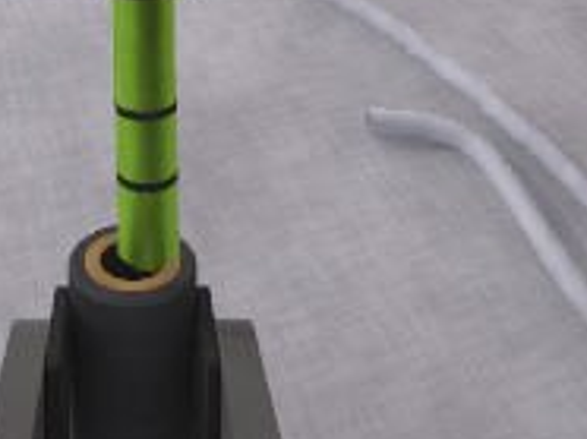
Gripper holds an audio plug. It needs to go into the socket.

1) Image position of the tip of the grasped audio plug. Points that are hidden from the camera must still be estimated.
(149, 257)

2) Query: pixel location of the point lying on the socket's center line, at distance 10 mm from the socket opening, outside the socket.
(132, 173)

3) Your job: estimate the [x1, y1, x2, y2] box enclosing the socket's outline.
[100, 239, 165, 281]

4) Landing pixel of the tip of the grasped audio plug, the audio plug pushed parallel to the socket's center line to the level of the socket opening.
(149, 285)

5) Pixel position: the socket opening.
(132, 259)

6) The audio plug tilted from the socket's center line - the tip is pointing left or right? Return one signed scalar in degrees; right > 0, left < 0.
+1

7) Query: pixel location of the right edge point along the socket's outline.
(165, 260)

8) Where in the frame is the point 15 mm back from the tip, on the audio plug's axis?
(146, 120)

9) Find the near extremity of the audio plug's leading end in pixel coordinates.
(149, 271)

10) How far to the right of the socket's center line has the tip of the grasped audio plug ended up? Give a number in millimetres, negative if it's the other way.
+1.8

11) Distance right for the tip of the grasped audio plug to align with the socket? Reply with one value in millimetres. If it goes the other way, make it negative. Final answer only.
-1.8

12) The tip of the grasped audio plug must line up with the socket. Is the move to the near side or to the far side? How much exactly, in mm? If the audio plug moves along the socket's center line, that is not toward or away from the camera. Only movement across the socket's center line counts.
4.2 mm to the far side

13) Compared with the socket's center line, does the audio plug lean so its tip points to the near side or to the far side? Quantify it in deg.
2 deg to the near side

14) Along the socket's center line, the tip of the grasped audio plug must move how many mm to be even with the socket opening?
3.1 mm
